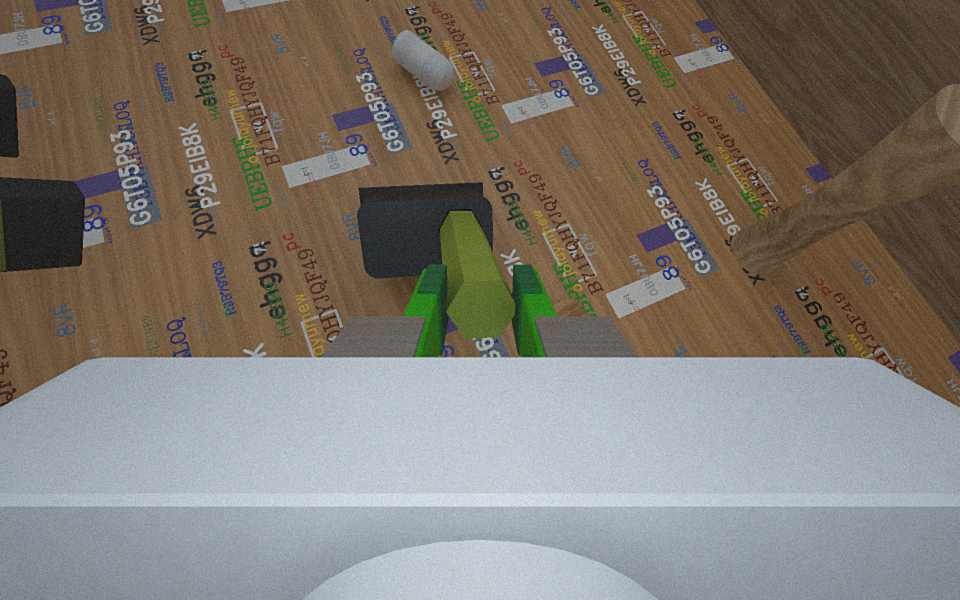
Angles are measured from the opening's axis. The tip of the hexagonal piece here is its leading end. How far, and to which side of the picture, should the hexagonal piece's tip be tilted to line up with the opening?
3° to the left
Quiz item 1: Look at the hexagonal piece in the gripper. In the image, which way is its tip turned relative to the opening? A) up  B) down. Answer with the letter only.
A
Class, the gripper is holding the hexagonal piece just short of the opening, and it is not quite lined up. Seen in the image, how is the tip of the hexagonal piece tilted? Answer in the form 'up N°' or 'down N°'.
up 3°
